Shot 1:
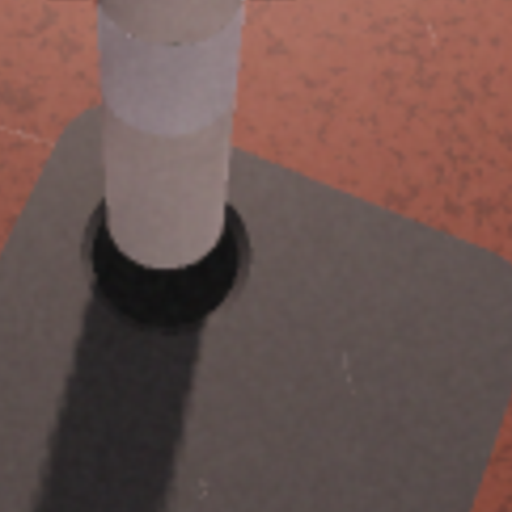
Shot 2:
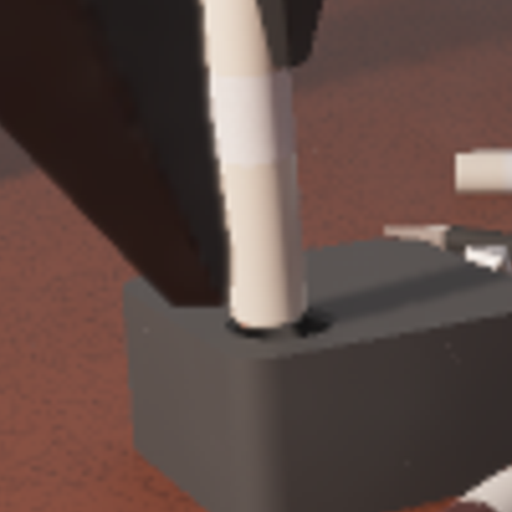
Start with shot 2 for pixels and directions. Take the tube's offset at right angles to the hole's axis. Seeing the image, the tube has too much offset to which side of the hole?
The left

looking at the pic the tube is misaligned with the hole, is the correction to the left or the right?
to the right

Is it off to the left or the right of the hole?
left

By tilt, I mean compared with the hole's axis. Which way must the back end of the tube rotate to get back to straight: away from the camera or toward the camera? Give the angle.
Away from the camera, 9°

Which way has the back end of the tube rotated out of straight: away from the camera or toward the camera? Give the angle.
Toward the camera, 9°

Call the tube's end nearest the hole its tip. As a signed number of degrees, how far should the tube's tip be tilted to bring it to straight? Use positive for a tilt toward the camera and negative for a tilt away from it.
+9°

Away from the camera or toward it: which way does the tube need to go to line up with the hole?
away

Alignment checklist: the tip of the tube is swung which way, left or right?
right
